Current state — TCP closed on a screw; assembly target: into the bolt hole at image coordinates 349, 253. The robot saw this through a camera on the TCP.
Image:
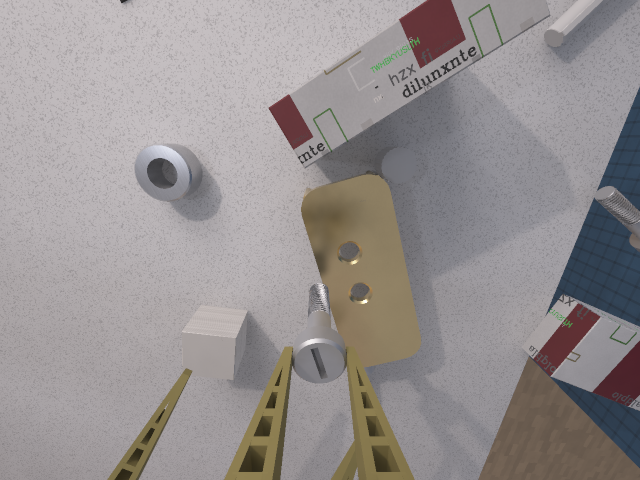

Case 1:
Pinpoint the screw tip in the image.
[319, 291]
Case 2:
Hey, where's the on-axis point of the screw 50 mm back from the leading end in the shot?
[319, 344]
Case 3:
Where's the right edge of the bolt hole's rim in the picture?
[360, 251]
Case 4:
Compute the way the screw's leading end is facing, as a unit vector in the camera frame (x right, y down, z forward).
[0.00, -0.32, 0.95]
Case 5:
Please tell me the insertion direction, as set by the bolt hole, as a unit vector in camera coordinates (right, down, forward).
[0.00, -0.32, 0.95]
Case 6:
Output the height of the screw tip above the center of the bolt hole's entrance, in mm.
16 mm
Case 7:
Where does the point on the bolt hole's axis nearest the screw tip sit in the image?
[352, 262]
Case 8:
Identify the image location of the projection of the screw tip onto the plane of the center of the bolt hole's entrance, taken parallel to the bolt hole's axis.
[319, 279]
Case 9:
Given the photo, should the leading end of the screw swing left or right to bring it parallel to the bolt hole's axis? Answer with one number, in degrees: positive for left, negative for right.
0
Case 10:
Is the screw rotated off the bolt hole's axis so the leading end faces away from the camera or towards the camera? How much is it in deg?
0°
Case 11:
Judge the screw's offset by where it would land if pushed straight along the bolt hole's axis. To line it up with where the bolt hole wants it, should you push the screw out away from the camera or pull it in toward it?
Pull in
